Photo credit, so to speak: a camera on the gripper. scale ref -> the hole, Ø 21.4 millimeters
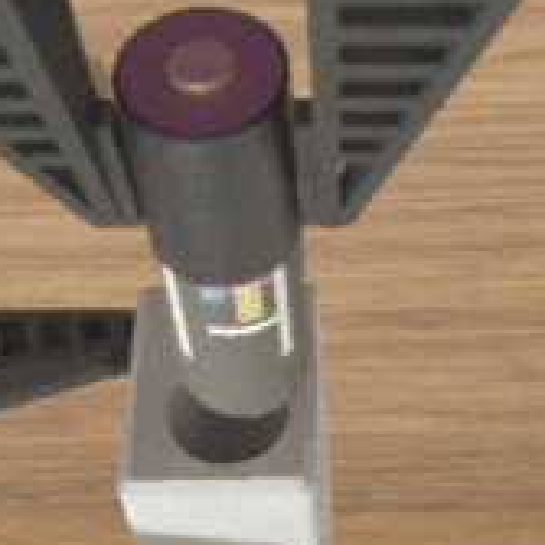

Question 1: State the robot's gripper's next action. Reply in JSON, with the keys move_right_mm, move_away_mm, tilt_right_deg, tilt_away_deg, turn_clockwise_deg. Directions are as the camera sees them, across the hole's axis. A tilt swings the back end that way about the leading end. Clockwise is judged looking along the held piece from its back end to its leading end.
{"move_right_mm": -4.5, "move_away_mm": 3.8, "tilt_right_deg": 0, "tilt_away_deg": 6, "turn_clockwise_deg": 0}
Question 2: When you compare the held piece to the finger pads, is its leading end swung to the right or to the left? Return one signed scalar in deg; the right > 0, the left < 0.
1
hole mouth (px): (228, 410)
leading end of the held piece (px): (246, 358)
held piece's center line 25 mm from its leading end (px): (233, 275)
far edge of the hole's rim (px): (220, 360)
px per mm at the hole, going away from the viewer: 4.9
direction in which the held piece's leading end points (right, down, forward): [0.01, 0.54, 0.84]
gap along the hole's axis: 20.3 mm
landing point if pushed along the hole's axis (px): (257, 424)
